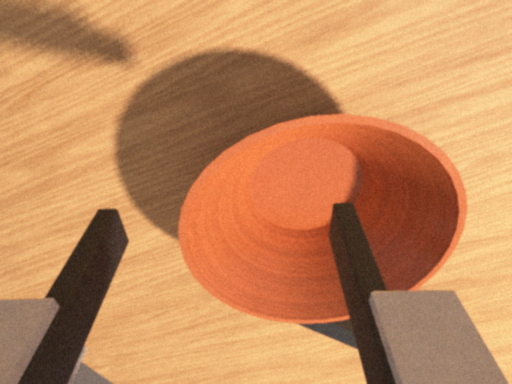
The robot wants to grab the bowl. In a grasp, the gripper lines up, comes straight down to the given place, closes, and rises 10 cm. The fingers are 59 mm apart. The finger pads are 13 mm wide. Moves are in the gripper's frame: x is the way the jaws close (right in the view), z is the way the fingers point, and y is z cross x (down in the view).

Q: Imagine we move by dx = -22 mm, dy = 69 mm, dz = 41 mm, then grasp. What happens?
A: The fingers miss it, and close on air.

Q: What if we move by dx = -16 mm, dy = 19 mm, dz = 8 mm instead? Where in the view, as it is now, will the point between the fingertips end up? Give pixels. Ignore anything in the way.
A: (187, 247)

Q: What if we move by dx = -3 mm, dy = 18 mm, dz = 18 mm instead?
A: (225, 224)

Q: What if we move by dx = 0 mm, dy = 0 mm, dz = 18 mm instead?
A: (230, 185)
